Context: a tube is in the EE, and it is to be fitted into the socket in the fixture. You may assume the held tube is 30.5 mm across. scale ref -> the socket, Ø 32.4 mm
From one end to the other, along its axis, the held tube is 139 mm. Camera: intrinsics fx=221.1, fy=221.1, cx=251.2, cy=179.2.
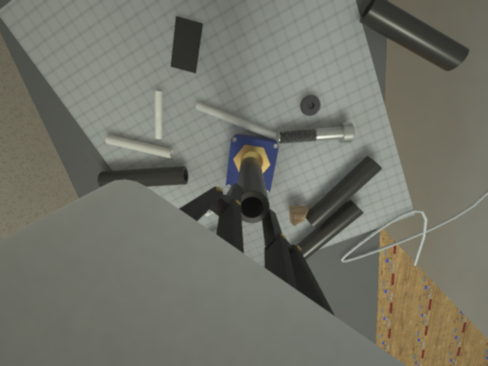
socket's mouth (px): (251, 162)
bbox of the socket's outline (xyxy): [241, 151, 262, 172]
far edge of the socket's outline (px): (250, 172)
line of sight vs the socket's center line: 16°
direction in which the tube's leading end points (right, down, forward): [-0.01, -0.30, 0.95]
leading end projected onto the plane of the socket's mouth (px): (251, 162)
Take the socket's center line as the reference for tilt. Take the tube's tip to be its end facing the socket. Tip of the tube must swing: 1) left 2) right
2
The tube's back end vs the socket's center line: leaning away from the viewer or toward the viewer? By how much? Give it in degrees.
toward, 3°
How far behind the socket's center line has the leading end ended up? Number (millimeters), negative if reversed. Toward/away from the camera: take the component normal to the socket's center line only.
1.4
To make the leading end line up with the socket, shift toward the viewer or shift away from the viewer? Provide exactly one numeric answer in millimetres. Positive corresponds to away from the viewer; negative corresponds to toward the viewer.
-1.4
